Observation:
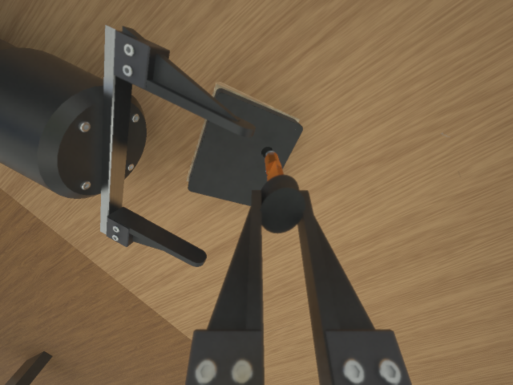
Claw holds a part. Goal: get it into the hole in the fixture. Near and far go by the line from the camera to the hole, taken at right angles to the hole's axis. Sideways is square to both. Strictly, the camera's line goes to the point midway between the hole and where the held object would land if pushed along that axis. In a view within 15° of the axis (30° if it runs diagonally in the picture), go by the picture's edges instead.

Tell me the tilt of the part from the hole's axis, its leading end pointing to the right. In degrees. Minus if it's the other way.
5
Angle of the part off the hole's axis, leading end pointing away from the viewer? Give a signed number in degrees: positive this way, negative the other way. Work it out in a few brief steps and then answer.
Leading end at (270, 156)
50 mm back along its center line: (277, 187)
If it were straight, that would be at (294, 200)
The difference has a component of 18.2 px toward the viewer
At about 1.72 px/mm, that's 18.2 / 1.72 = 10.6 mm
Its rear end leans asin(10.6 / 50) = 12° that way, so its leading end points away from the viewer
=> 12
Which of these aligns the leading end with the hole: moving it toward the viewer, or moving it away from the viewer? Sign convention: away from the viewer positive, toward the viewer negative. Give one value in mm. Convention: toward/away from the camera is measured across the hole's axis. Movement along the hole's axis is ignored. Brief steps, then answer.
Leading end at (270, 156), hole at (267, 152)
Gap along the axis ≈ 11.1 mm
Pushed straight in, it lands at (267, 149)
Its miss has a component of 2.6 px toward the viewer
Scale that way ≈ 1.31 px/mm
Offset = 2.6 / 1.31 = 2.0 mm
=> 2.0
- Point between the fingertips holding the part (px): (278, 194)
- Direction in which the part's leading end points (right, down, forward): [0.00, -0.43, 0.91]
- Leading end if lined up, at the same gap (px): (270, 159)
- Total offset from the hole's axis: 2.2 mm
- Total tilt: 13°
